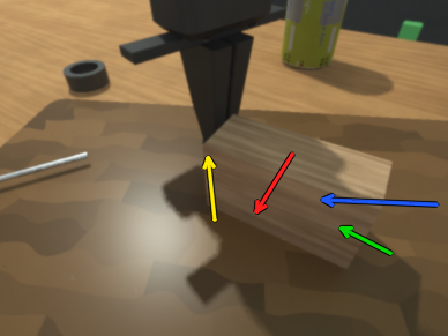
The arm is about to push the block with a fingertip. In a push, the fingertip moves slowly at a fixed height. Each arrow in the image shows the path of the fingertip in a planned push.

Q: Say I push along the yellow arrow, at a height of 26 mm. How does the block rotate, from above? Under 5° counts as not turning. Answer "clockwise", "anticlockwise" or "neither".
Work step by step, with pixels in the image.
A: The push goes from (214, 219) to (208, 157).
In the image, it goes mostly up.
The center of mass is at (286, 186).
The push's line passes left of the center of mass.
Pushing up, left of the center of mass, turns it clockwise.
Answer: clockwise
